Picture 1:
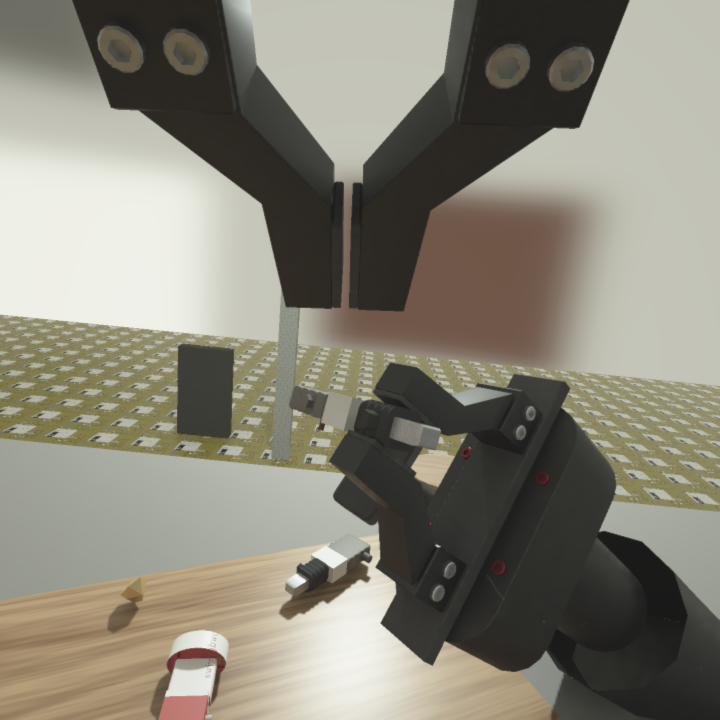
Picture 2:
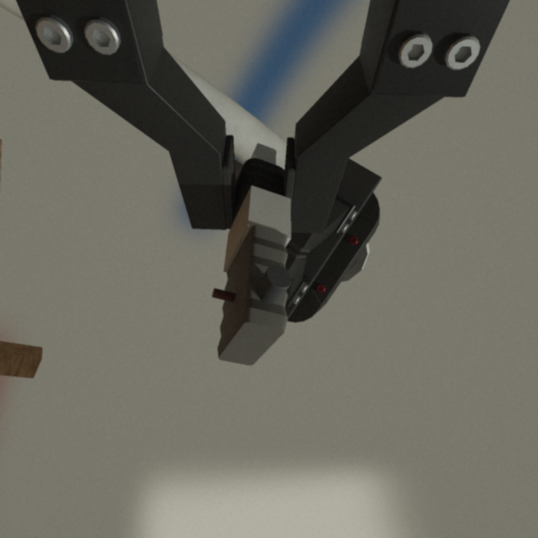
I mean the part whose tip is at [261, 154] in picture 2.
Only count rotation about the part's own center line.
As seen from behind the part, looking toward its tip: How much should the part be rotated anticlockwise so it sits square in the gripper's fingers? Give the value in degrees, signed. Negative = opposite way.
+20.5
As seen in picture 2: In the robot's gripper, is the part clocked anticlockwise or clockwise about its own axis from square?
Clockwise
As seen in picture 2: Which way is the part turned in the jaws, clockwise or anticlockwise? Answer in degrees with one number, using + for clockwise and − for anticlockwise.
+20.5
